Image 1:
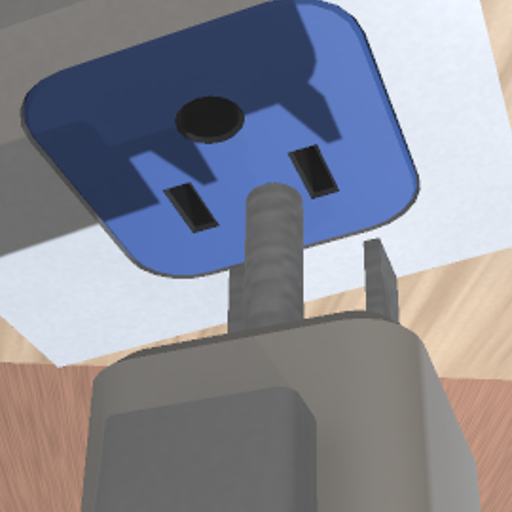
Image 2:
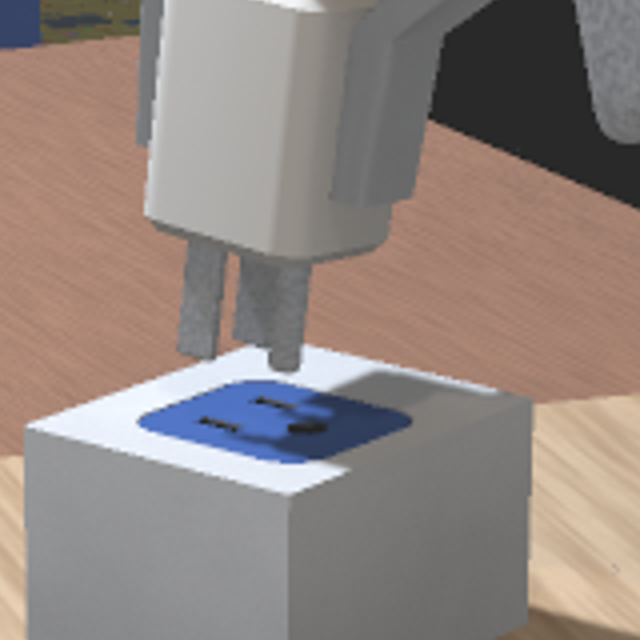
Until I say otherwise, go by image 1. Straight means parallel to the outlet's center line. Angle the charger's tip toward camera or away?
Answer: toward

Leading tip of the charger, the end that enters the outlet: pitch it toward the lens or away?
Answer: Toward the lens

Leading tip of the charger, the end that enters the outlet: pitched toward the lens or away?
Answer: Away

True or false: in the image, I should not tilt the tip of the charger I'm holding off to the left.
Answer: False

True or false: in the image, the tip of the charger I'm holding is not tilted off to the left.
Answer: True

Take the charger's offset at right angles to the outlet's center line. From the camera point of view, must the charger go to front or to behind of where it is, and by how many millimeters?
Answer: To behind, 0.9 mm

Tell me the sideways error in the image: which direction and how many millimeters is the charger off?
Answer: Right, 4.9 mm
